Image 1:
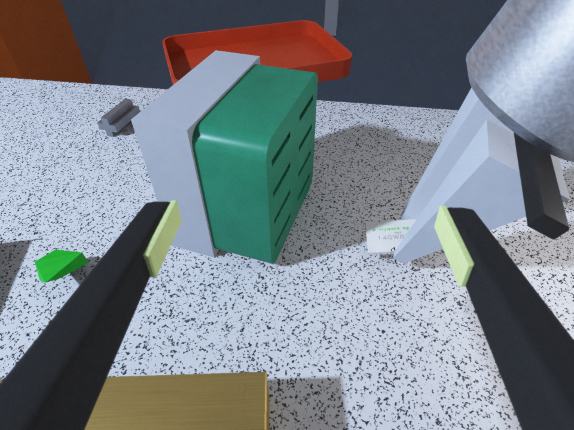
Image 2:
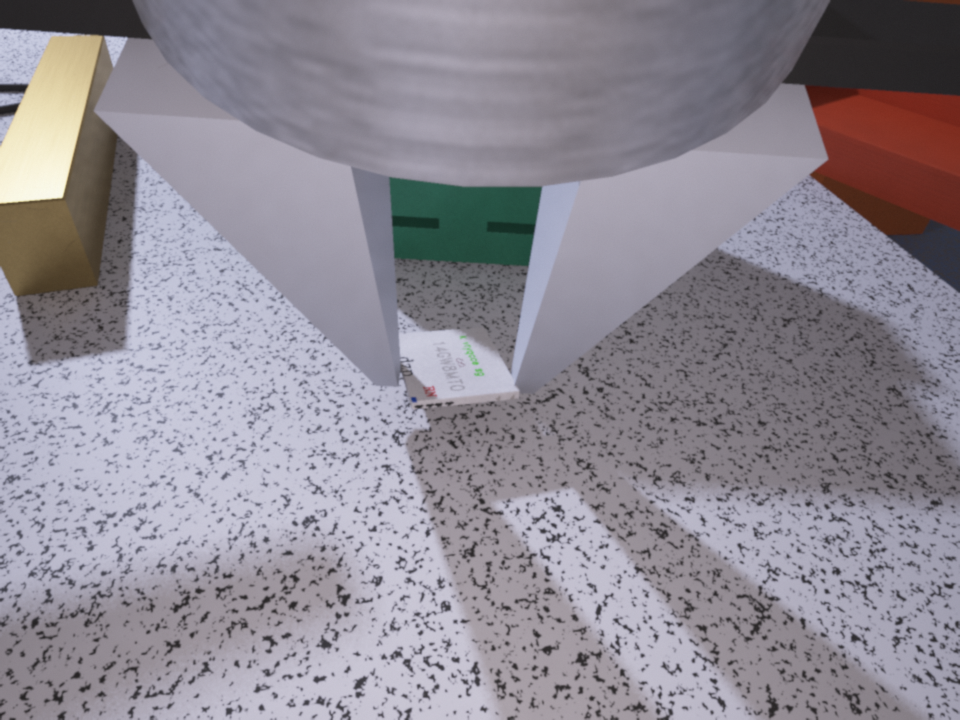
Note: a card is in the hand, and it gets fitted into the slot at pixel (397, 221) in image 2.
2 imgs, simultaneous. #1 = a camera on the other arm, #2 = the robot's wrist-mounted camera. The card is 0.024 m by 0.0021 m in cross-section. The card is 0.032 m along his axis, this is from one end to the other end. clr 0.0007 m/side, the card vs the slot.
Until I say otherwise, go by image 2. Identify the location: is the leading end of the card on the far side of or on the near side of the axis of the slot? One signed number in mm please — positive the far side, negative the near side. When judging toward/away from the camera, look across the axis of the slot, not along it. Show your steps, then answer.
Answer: Image 2: leading end at (438, 333), slot at (397, 221)
Image 1: leading end at (366, 238), slot at (283, 230)
Let g be the gap along the axis, d the offset away from image 2's camera, and s the offset to the right in image 2
s ≈ 16.1 mm
In image 2 it looks 25.2 mm out along the axis: 0.48 g + 0.87 d - 0.07 s = 25.2
In image 1 it looks 48.0 mm out along the axis: 0.97 g + 0.16 d + 0.18 s = 48.0
Solving: g = 45.7 mm, d = 5.1 mm
So: 5.1
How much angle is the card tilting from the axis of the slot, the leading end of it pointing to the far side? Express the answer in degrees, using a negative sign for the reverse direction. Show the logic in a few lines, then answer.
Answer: Leading end at (438, 333)
30 mm back along its center line: (464, 395)
If it were straight, that would be at (431, 416)
The difference has a component of 21.0 px to the near side
At about 3.26 px/mm, that's 21.0 / 3.26 = 6.4 mm
Its rear end leans asin(6.4 / 30) = 12° that way, so its leading end points to the far side
So: 12
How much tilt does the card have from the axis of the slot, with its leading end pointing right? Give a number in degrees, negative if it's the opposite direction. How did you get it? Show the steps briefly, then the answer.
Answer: Leading end at (438, 333)
30 mm back along its center line: (464, 395)
If it were straight, that would be at (431, 416)
The difference has a component of 29.0 px right
At about 4.51 px/mm, that's 29.0 / 4.51 = 6.4 mm
Its rear end leans asin(6.4 / 30) = 12° that way, so its leading end points left
So: -12
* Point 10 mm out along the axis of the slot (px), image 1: (299, 234)
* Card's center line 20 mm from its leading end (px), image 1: (402, 236)
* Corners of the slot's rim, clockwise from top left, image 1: (290, 213), (290, 217), (275, 248), (275, 244)
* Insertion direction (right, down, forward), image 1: [-0.95, -0.22, 0.24]
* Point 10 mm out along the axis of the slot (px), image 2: (393, 238)
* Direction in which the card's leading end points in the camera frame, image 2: [-0.25, -0.49, 0.84]
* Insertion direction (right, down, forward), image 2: [0.01, -0.65, 0.76]
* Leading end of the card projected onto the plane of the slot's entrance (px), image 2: (446, 244)
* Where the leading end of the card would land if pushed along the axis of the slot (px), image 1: (291, 220)
